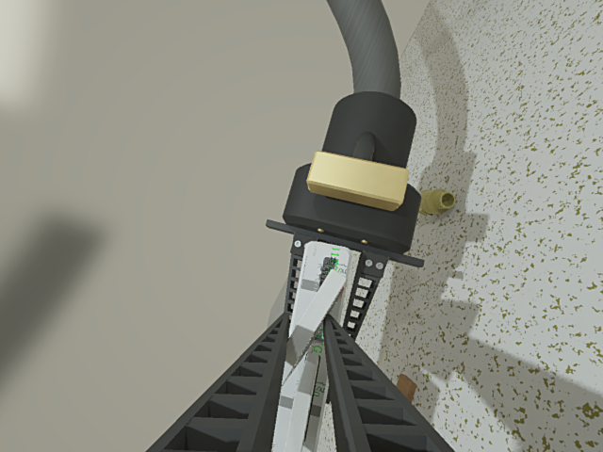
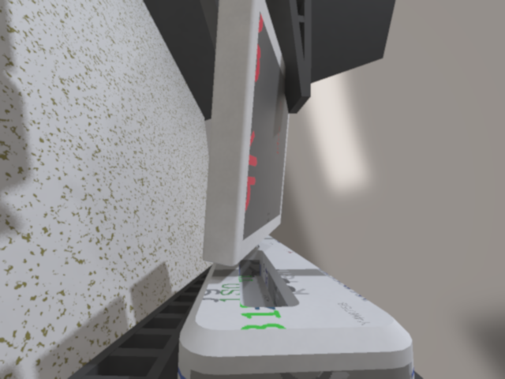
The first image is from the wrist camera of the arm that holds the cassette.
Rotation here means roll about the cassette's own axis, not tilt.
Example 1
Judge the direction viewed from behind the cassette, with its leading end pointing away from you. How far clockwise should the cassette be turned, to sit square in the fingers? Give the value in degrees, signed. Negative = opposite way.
-32

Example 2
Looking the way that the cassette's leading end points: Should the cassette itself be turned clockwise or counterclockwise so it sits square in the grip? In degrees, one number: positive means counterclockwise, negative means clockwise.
32
